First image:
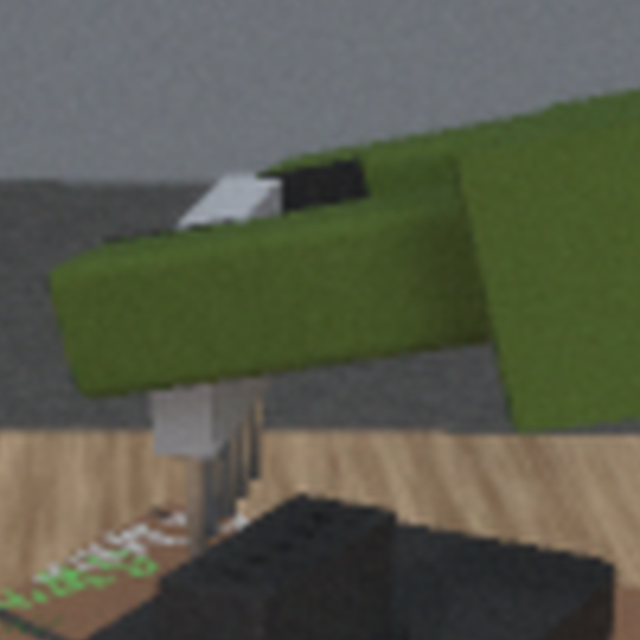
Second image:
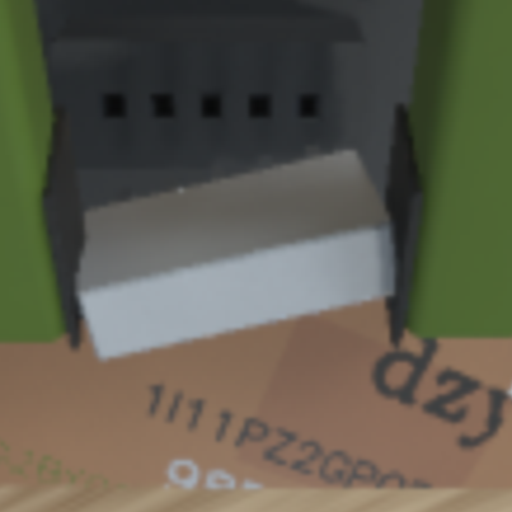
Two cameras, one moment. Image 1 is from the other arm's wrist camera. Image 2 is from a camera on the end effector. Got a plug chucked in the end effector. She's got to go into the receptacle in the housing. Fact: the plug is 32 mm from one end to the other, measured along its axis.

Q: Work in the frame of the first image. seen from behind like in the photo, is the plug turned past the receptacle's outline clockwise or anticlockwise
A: anticlockwise
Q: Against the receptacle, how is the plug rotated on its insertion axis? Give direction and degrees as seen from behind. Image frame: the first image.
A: Anticlockwise 11°
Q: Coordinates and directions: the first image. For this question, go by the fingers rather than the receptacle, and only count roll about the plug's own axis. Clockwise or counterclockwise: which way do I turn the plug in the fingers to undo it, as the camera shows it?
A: clockwise
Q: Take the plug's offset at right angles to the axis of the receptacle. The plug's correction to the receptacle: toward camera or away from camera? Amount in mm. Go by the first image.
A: Toward camera, 2 mm.
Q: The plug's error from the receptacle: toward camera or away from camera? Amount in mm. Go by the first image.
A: Away from camera, 2 mm.
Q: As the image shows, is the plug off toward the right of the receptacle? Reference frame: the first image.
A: No
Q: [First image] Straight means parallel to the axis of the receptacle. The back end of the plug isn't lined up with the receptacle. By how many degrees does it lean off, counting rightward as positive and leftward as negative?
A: -3°
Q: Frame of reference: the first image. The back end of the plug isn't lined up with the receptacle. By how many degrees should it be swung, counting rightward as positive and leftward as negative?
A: +3°
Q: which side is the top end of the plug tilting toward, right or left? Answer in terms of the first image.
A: left
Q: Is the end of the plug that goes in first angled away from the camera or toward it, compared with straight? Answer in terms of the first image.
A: away
